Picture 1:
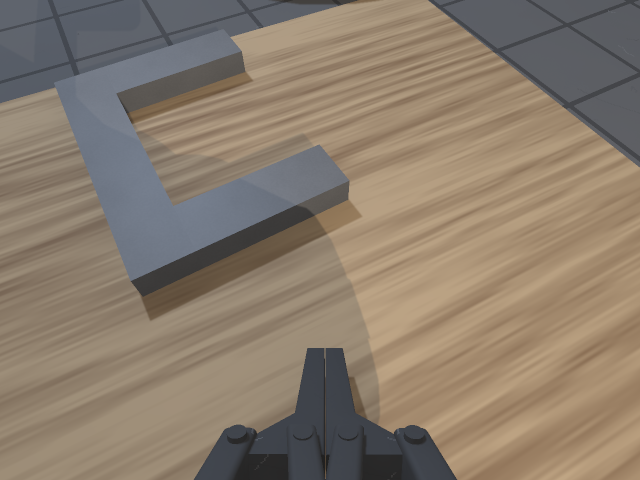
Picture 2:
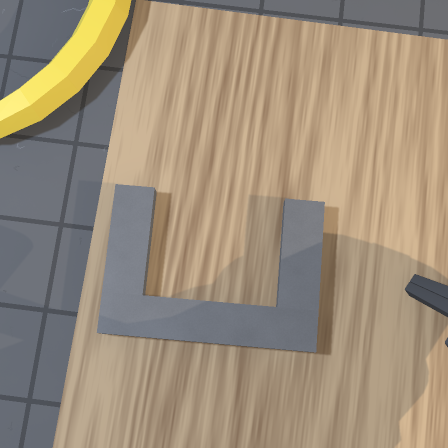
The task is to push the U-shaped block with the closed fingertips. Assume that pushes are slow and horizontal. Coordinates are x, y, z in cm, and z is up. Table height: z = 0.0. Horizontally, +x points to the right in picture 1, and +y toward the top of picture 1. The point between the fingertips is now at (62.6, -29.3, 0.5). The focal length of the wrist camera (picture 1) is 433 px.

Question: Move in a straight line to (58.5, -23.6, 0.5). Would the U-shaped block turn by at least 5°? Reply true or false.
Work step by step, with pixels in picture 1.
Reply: The push goes from (325, 360) to (223, 218).
In picture 1, it goes mostly up.
The center of mass is at (169, 145).
The push's line passes through the center of mass.
Pushing up, through the center of mass, slides it with almost no turn.
Answer: false

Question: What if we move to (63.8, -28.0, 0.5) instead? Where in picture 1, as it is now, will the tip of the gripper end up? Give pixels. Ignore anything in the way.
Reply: (362, 321)

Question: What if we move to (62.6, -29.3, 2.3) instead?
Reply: (325, 340)

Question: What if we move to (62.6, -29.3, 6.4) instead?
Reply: (324, 269)
